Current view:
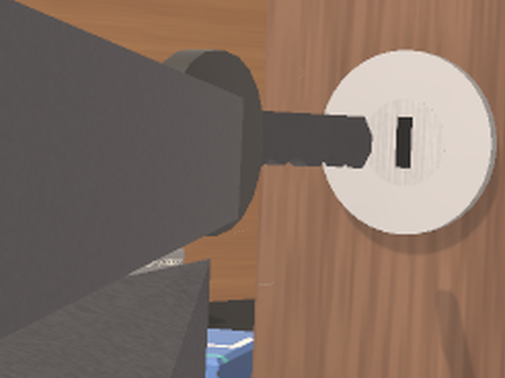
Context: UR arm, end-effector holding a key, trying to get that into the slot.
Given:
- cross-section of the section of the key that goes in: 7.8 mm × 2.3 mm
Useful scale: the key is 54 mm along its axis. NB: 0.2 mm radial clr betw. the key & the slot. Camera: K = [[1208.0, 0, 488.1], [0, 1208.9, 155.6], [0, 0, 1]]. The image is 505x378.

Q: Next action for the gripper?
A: It's lined up and straight, so slide it straight in.
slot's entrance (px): [403, 142]
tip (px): [364, 143]
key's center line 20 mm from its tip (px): [302, 143]
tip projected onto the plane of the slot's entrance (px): [404, 142]
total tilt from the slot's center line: 0°
